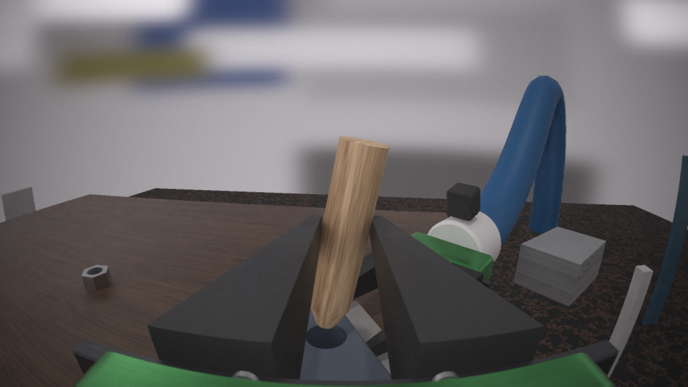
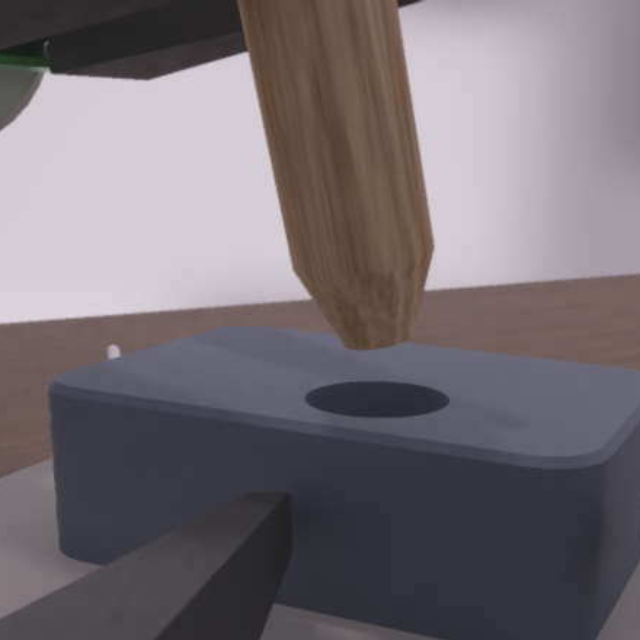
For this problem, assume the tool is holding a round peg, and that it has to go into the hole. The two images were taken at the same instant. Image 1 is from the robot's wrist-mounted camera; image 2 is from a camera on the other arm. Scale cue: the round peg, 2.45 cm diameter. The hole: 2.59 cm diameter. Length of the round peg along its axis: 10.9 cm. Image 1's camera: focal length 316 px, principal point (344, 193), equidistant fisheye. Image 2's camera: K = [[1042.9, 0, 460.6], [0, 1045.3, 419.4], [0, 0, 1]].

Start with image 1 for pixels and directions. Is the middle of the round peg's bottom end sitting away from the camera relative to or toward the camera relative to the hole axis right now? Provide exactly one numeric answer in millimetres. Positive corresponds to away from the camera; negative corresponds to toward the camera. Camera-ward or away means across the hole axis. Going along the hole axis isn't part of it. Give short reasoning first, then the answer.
Image 1: bottom at (325, 322), hole at (326, 335)
Image 2: bottom at (378, 339), hole at (377, 398)
Let g be the gap along the axis, d the offset away from image 1's camera, and s the offset to the right in image 1
s ≈ 0.0 mm
In image 1 it looks 8.6 mm out along the axis: 0.79 g + 0.62 d = 8.6
In image 2 it looks 10.4 mm out along the axis: 0.97 g - 0.17 d - 0.19 s = 10.4
Solving: g = 10.8 mm, d = 0.2 mm
Final answer: 0.2

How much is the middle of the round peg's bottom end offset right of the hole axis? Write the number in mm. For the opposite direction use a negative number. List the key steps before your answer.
Bottom at (325, 322), hole at (326, 335)
Gap along the axis ≈ 10.8 mm
Pushed straight in, it lands at (326, 335)
Its miss has a component of 0.0 px right
Scale that way ≈ 1.61 px/mm
Offset = 0.0 / 1.61 = 0.0 mm
Final answer: 0.0

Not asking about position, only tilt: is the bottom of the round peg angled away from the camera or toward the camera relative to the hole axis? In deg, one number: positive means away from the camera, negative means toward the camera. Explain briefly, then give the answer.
Bottom at (325, 322)
50 mm back along its center line: (341, 251)
If it were straight, that would be at (323, 246)
The difference has a component of 2.9 px toward the camera
At about 0.7 px/mm, that's 2.9 / 0.7 = 4.1 mm
Its top leans asin(4.1 / 50) = 5° that way, so its bottom points away from the camera
Final answer: 5

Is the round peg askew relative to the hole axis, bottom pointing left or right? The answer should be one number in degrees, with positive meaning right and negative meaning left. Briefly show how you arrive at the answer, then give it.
Bottom at (325, 322)
50 mm back along its center line: (341, 251)
If it were straight, that would be at (323, 246)
The difference has a component of 17.3 px right
At about 1.86 px/mm, that's 17.3 / 1.86 = 9.3 mm
Its top leans asin(9.3 / 50) = 11° that way, so its bottom points left
Final answer: -11
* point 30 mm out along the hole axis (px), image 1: (324, 295)
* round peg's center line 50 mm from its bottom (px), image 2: (324, 38)
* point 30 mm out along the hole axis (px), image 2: (380, 228)
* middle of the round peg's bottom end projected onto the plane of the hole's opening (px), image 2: (377, 398)
